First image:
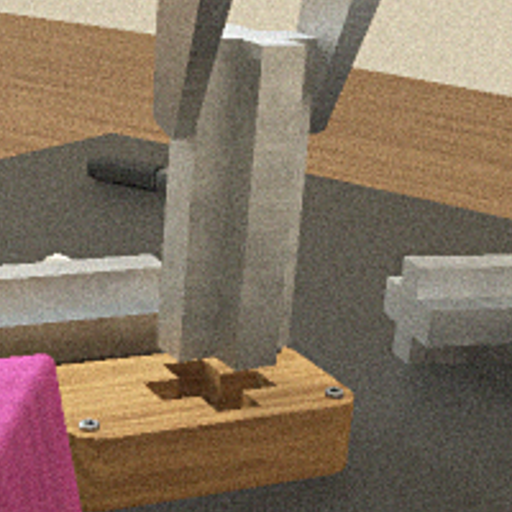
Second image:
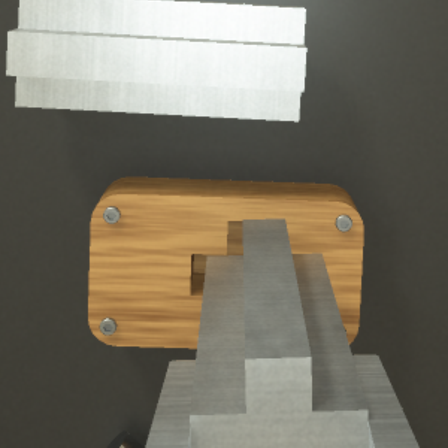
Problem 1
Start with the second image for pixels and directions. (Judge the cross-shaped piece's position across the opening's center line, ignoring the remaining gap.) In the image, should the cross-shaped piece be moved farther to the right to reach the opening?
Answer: No
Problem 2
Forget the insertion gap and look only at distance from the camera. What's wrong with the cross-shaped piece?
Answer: Too close to the camera.
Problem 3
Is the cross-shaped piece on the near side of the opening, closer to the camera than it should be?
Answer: Yes
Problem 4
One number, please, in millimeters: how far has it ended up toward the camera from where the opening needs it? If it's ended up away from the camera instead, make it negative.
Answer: +2.9 mm
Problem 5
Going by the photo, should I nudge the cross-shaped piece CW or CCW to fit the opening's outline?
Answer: Nudge it 4° CW.
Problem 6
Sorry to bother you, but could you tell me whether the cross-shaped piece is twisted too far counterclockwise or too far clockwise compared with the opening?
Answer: Counterclockwise
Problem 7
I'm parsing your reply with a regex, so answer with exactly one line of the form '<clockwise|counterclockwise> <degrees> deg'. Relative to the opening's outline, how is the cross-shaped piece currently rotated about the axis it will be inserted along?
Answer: counterclockwise 4 deg
